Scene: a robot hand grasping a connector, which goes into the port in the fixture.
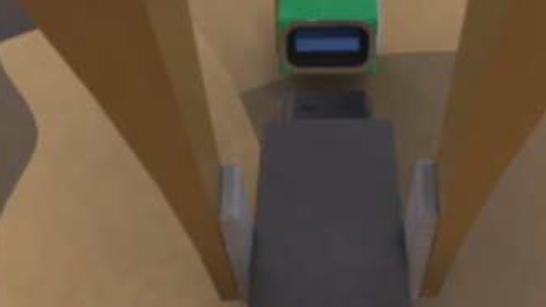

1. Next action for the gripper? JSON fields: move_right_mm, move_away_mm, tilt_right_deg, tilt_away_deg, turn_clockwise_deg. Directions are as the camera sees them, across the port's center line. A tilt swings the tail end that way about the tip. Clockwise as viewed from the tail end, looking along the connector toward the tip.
{"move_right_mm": 0.0, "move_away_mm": 0.0, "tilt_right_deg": 0, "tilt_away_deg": 0, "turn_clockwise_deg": 0}
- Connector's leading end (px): (327, 110)
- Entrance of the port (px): (327, 47)
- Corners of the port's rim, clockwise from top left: (285, 26), (369, 25), (368, 67), (287, 68)
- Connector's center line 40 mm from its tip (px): (329, 294)
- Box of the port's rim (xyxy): [285, 25, 369, 68]
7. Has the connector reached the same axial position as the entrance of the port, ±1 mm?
No
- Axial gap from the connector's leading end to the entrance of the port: 20 mm
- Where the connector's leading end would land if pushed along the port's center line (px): (327, 47)
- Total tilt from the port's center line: 0.0°
